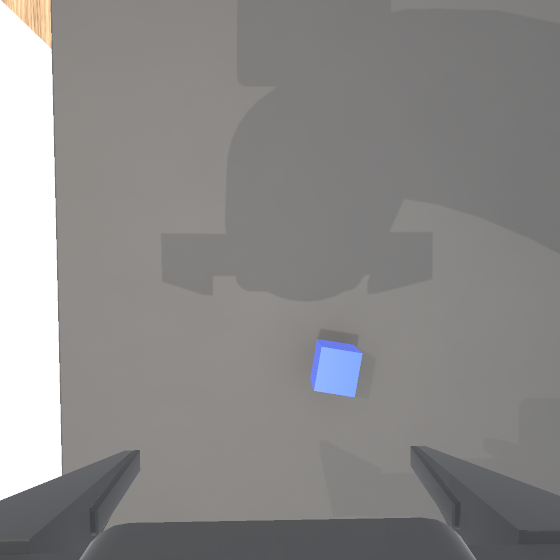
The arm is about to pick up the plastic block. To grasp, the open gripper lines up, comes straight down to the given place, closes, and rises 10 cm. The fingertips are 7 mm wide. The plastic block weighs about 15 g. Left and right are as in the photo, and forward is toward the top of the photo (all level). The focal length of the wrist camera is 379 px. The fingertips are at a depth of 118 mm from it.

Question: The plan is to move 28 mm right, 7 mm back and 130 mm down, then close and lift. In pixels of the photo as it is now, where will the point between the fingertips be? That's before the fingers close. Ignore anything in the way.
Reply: [317, 366]

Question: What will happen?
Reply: It's held firmly, and lifts cleanly.
